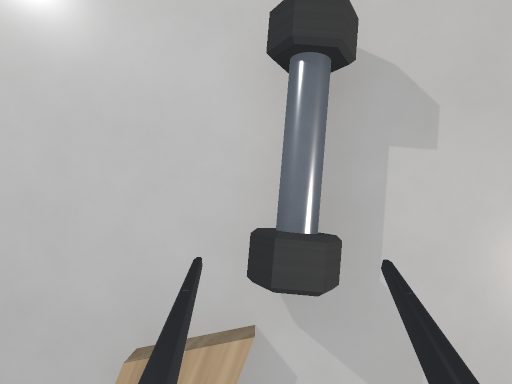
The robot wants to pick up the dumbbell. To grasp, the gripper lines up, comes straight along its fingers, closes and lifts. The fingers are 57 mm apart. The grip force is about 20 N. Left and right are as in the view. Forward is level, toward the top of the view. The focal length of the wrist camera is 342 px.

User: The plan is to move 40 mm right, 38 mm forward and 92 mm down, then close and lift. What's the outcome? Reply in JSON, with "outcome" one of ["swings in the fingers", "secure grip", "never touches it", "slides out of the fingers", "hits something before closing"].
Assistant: {"outcome": "hits something before closing"}
